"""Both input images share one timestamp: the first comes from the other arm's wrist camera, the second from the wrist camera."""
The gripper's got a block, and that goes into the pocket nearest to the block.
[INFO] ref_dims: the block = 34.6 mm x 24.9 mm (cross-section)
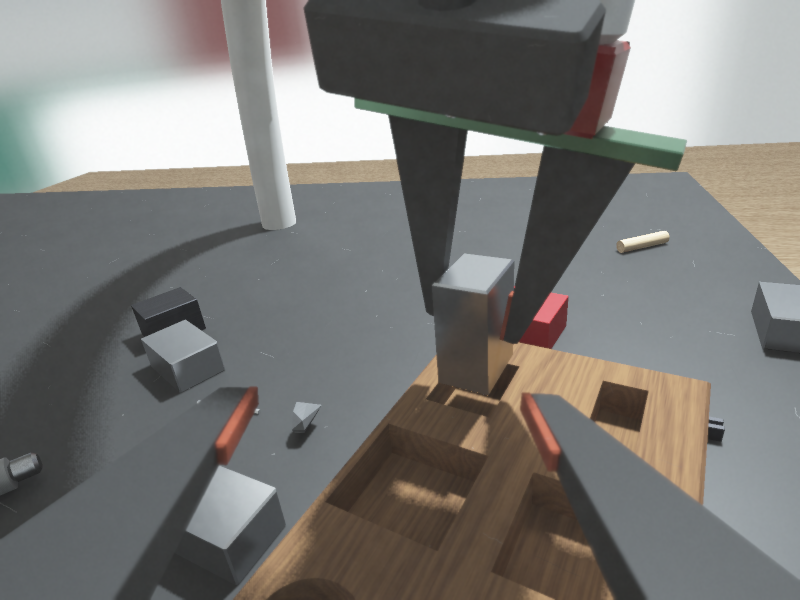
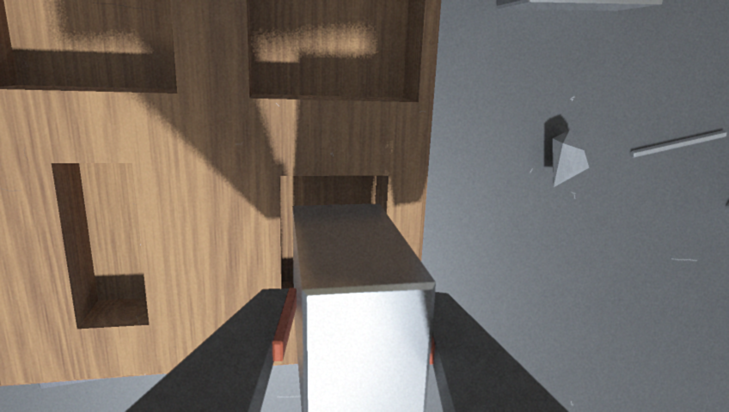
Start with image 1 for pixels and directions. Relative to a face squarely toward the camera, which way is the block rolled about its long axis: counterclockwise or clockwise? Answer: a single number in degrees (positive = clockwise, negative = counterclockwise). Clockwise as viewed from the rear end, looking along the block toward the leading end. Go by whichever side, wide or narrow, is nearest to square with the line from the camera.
+22
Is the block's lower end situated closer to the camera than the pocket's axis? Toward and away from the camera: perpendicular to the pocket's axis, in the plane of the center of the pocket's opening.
no
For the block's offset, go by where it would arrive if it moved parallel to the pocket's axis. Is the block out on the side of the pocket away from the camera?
Yes
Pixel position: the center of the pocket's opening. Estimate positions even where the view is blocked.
(474, 382)
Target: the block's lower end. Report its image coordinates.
(476, 369)
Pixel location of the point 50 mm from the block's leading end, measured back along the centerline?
(474, 277)
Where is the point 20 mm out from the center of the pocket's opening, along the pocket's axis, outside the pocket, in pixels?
(473, 347)
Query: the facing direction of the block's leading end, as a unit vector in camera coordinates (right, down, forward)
[0.09, 0.88, 0.47]
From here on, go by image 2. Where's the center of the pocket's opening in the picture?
(333, 242)
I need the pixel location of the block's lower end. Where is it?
(335, 259)
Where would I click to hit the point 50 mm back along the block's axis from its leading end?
(365, 359)
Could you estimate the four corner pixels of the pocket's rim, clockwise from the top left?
(279, 176), (388, 175), (382, 301), (281, 306)
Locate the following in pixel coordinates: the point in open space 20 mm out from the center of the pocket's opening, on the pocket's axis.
(342, 269)
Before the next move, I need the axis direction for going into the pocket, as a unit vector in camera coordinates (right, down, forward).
[-0.18, -0.29, 0.94]
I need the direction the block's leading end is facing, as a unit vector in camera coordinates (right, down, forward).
[-0.18, -0.29, 0.94]
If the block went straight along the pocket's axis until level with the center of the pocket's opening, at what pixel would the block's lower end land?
(333, 252)
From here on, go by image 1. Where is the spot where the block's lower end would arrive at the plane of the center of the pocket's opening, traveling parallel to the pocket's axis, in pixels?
(476, 378)
